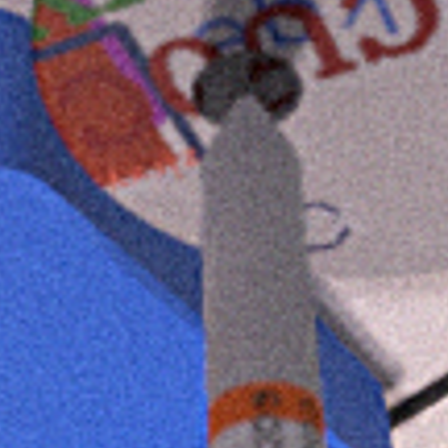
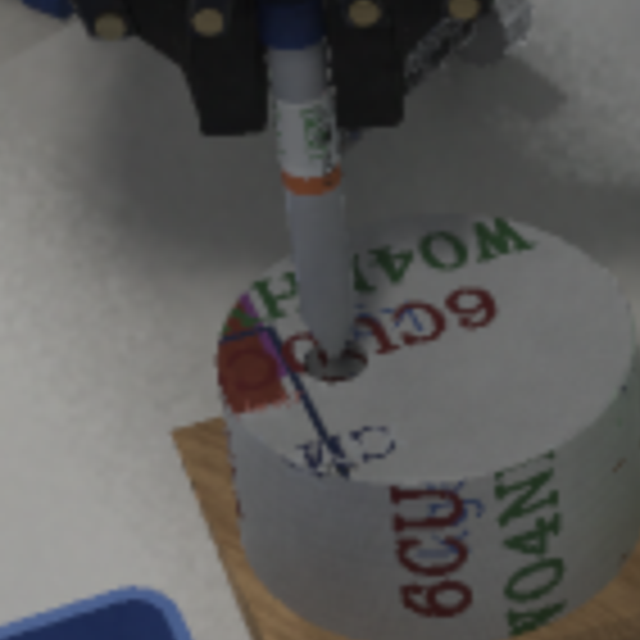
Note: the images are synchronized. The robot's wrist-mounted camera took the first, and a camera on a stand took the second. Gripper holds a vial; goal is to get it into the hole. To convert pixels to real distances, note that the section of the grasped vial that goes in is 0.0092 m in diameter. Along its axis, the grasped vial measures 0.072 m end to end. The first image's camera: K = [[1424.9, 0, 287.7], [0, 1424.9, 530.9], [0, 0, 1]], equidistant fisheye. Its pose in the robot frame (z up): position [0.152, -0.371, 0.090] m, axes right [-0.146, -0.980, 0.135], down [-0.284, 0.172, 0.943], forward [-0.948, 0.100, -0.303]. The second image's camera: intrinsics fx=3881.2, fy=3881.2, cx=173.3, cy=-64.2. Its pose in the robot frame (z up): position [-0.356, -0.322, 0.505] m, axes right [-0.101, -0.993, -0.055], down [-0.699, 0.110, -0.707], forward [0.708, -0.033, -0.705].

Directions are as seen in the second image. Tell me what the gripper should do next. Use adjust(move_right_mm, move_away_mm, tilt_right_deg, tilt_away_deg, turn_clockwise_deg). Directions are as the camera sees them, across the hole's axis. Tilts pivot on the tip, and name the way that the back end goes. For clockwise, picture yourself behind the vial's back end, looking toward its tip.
adjust(0.1, 0.0, 0, 0, 0)
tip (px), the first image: (246, 105)
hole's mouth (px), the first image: (246, 92)
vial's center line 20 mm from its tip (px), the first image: (256, 264)
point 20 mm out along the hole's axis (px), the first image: (257, 249)
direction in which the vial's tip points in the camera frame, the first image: [-0.06, -0.87, 0.49]
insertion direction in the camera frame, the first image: [-0.06, -0.87, 0.49]
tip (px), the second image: (334, 352)
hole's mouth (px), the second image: (335, 361)
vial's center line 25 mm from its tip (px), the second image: (319, 231)
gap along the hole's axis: 1.8 mm
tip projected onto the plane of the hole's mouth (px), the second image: (335, 361)
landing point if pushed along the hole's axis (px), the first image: (246, 92)

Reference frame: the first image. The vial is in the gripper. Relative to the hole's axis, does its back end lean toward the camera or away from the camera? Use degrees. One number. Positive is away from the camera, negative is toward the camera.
0
